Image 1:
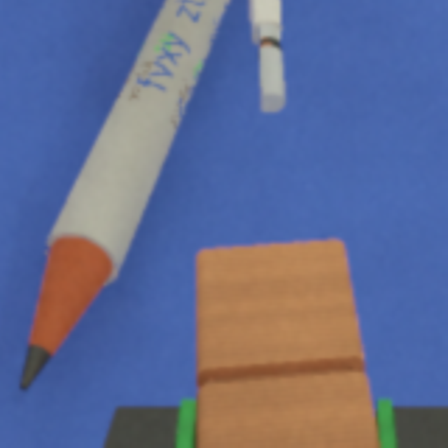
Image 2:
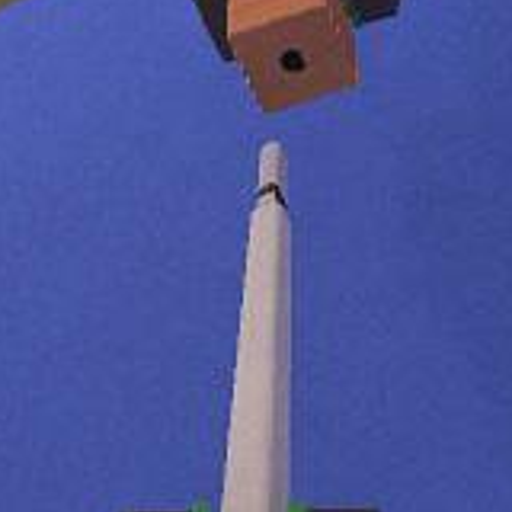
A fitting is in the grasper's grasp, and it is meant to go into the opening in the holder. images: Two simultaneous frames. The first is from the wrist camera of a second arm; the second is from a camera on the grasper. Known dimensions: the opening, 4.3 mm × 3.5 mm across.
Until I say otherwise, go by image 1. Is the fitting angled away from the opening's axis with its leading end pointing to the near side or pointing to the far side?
Far side
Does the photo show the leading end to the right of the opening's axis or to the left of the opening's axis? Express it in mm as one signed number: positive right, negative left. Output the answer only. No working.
+2.3
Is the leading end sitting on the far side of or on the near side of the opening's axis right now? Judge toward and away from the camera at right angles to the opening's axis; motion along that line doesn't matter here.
Near side
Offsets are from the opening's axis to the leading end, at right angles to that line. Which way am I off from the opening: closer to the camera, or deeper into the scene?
Closer to the camera.
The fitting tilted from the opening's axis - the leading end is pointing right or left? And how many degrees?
Left, 2 degrees
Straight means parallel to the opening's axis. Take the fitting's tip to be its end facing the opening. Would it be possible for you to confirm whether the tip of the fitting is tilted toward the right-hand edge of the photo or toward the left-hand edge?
It is tilted toward the left-hand edge.
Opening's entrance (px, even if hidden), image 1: (270, 295)
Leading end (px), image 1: (270, 102)
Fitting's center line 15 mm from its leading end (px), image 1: (266, 23)
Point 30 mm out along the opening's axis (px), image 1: (254, 107)
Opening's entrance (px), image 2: (294, 60)
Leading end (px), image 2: (275, 153)
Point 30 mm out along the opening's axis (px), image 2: (305, 205)
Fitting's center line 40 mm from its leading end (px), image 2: (261, 409)
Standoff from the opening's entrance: 25.0 mm
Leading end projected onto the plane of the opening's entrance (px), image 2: (270, 39)
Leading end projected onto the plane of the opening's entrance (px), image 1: (288, 260)
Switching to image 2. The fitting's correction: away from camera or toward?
Away from the camera.
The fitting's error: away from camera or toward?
Toward the camera.
